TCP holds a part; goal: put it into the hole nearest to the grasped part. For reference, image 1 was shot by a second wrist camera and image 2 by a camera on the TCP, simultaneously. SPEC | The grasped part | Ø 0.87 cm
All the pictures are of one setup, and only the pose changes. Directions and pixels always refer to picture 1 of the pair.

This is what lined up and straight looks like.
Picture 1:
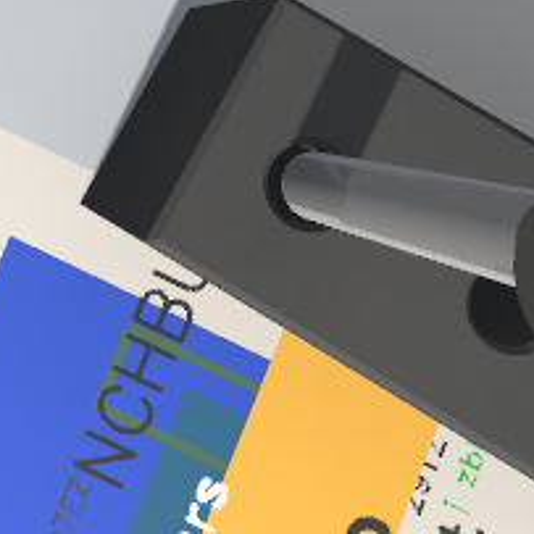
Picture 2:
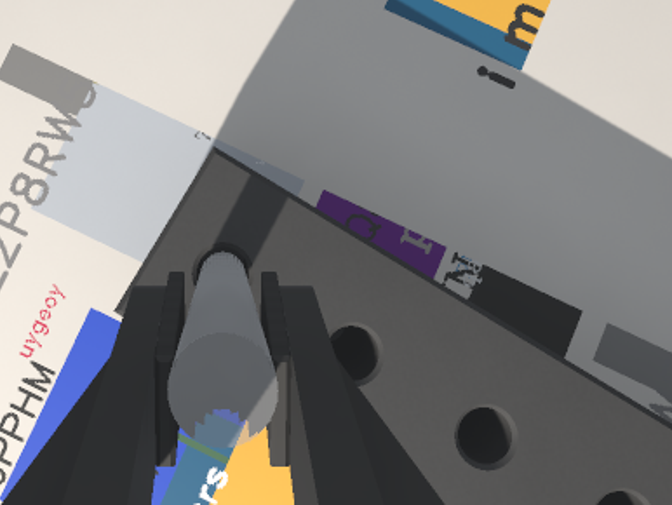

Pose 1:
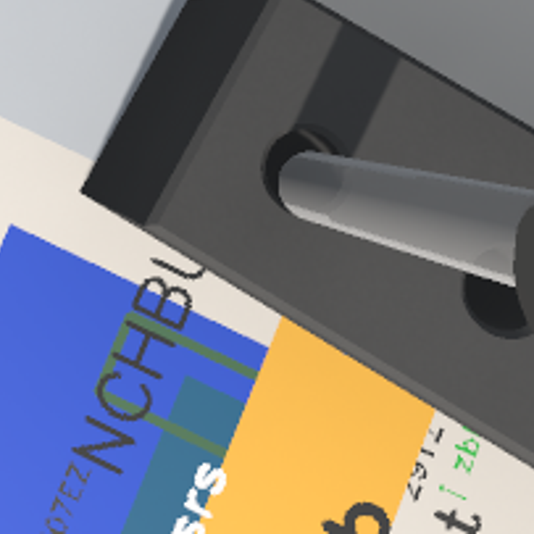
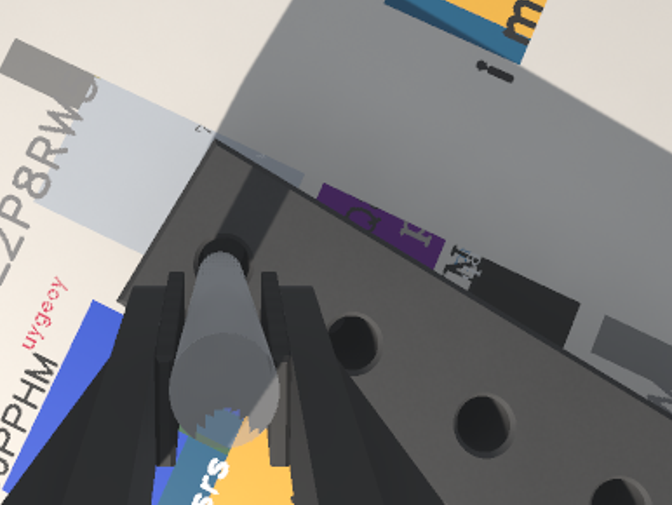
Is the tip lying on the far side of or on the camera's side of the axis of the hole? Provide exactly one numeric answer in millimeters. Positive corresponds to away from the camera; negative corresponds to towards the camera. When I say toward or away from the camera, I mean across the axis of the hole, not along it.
0

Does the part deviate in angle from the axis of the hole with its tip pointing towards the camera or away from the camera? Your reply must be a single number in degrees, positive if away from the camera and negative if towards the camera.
0

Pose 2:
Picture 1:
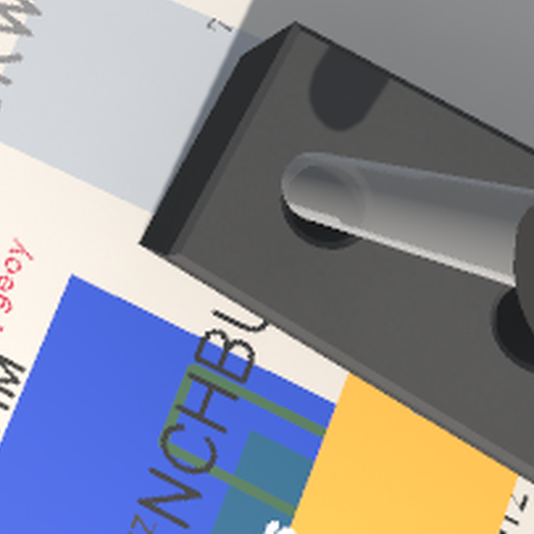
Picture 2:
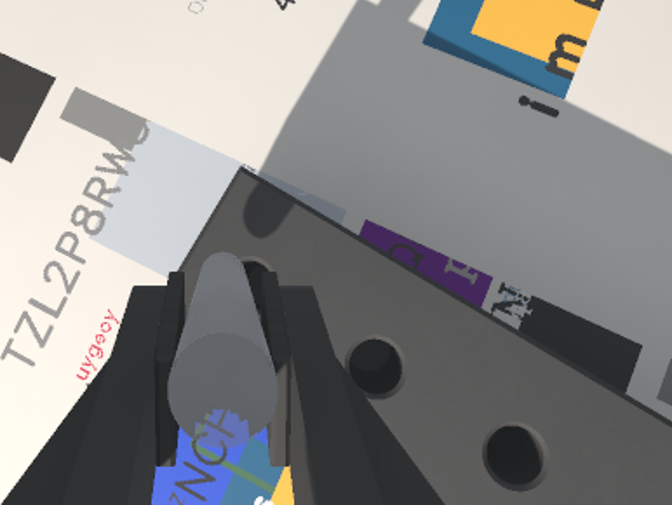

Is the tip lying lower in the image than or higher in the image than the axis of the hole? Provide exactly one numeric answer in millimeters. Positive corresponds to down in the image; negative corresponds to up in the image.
-2

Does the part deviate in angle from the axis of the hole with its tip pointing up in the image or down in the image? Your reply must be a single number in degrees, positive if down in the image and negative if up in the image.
-6

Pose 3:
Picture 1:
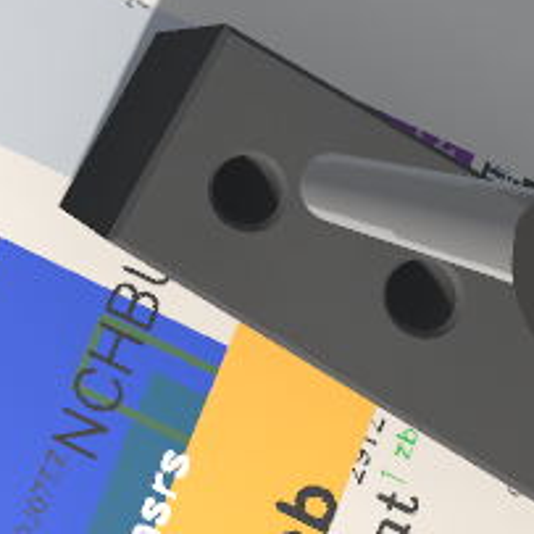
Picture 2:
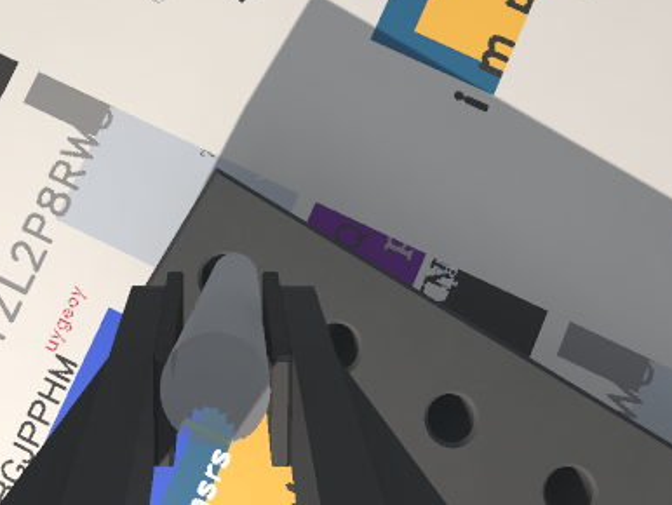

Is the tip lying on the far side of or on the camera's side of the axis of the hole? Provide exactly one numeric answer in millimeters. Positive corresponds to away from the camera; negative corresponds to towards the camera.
2

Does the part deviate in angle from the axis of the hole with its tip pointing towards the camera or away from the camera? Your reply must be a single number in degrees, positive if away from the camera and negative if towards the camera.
1
